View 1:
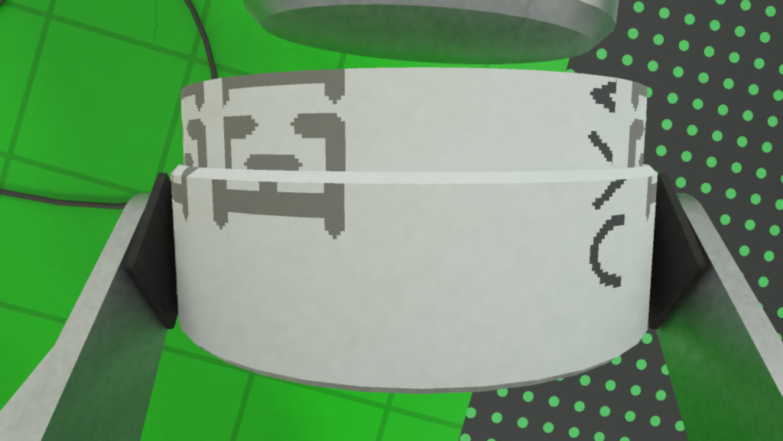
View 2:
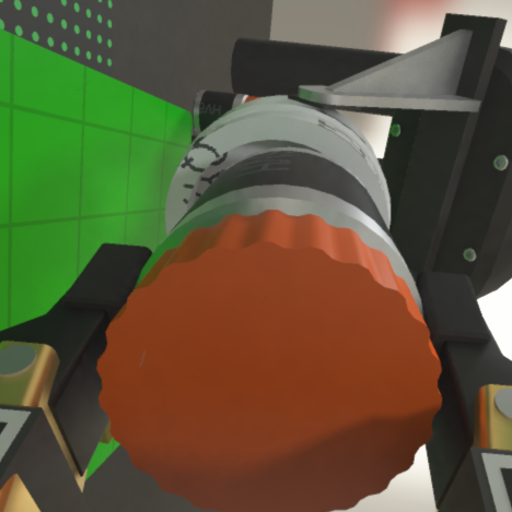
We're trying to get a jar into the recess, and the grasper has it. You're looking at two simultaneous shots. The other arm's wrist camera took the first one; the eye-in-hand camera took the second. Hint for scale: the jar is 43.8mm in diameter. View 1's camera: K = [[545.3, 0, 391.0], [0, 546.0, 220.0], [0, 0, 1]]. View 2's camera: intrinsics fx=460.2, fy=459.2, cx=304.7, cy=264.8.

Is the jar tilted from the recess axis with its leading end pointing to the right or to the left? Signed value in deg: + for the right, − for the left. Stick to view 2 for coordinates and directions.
-1
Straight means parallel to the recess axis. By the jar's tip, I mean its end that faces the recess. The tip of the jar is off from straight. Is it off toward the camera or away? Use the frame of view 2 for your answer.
away
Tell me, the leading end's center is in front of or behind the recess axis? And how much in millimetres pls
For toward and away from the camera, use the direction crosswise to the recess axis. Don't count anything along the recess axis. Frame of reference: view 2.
1.9 mm in front
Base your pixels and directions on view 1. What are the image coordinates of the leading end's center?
[425, 42]
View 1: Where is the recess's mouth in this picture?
[410, 98]
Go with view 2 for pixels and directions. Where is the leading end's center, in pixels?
[288, 238]
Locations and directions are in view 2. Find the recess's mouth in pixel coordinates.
[276, 231]
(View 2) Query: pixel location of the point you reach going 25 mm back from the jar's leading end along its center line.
[283, 282]
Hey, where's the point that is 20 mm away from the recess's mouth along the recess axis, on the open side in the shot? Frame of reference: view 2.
[266, 267]
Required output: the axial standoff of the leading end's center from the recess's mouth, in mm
6.6
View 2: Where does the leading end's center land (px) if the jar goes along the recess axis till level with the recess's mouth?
[290, 228]
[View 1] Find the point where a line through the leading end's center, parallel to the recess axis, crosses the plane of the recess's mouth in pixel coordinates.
[424, 96]
